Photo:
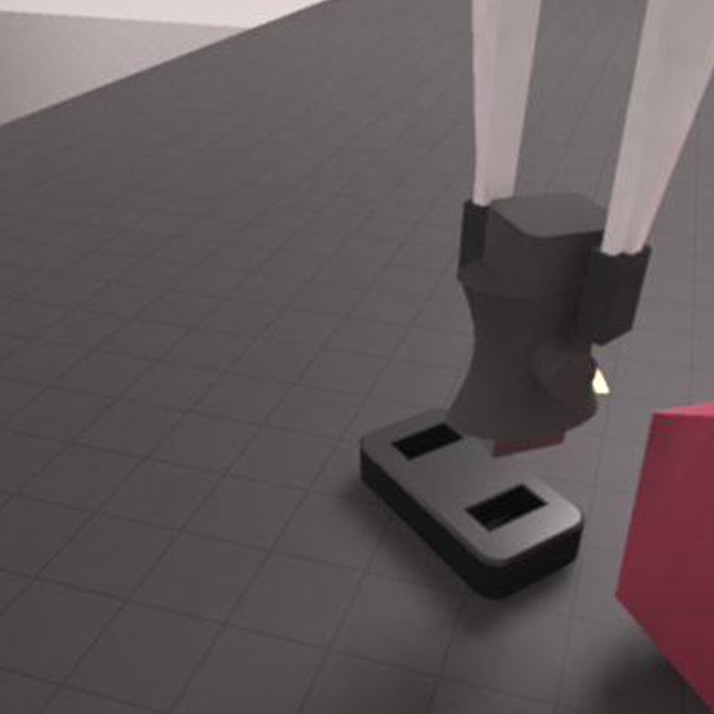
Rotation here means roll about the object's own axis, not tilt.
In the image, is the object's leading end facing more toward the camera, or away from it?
Away
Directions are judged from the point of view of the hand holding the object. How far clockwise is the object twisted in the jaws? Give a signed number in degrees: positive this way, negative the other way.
22.8
